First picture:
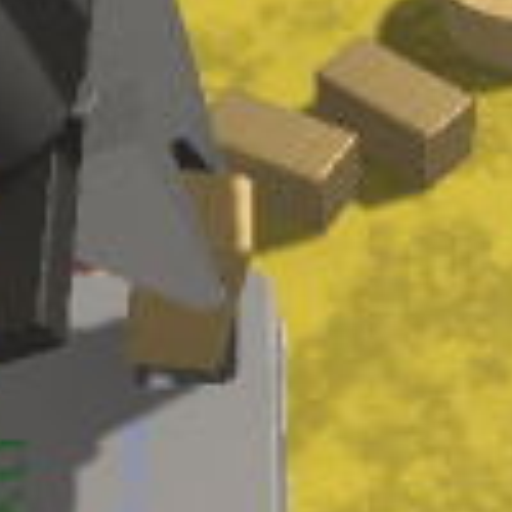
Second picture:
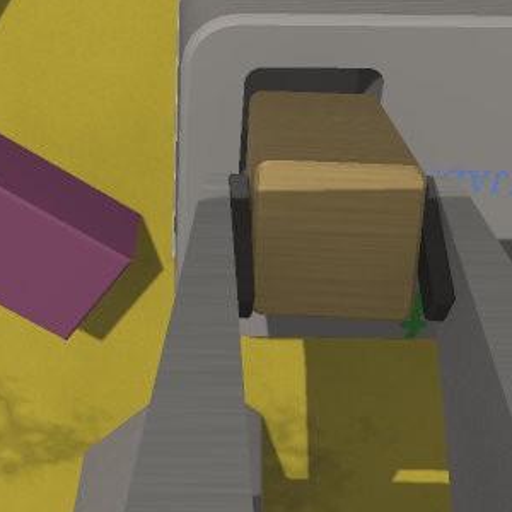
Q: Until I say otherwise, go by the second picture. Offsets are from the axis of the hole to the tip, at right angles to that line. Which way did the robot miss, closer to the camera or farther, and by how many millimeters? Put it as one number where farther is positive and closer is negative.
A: +1.6 mm
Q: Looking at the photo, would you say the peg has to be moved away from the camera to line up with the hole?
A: No
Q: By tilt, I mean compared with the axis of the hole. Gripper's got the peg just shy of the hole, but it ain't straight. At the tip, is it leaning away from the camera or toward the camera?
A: Away
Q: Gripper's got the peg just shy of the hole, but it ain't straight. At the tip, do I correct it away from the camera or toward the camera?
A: Toward
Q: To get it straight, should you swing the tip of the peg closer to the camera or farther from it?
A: closer
